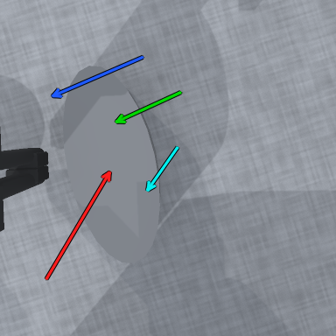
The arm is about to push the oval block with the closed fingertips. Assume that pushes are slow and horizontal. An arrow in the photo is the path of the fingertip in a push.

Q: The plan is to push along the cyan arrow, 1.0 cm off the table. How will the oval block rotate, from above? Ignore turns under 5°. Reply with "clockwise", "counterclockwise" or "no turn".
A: clockwise
